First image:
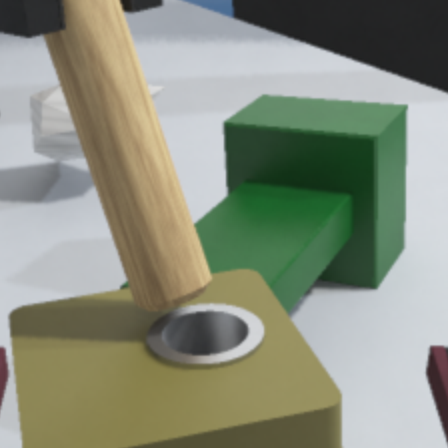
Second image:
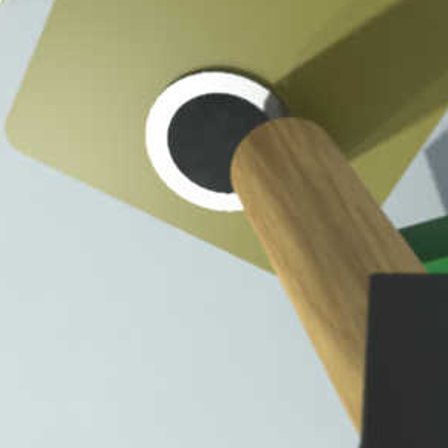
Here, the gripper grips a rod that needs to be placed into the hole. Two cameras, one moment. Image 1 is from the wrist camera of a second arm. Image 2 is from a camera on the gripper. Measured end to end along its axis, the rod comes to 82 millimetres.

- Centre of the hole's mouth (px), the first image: (205, 332)
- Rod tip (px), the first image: (176, 299)
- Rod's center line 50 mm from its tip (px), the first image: (101, 78)
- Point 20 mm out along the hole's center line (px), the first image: (199, 245)
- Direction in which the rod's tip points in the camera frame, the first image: [0.31, 0.94, 0.11]
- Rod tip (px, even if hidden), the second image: (281, 163)
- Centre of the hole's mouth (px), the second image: (222, 144)
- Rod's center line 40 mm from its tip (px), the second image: (362, 295)
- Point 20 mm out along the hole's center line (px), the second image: (204, 206)
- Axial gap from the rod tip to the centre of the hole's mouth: 4.0 mm
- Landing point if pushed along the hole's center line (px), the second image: (283, 151)
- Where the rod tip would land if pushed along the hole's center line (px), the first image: (177, 315)
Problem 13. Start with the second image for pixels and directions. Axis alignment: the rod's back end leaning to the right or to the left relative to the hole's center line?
Right
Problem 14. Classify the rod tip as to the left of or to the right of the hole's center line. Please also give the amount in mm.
Right, 9.8 mm
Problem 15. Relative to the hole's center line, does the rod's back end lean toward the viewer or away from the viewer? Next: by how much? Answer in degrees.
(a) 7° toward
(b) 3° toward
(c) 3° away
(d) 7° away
a
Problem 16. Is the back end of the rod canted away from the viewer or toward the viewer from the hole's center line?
Toward
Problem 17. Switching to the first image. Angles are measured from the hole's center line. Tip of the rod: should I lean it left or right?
Left.
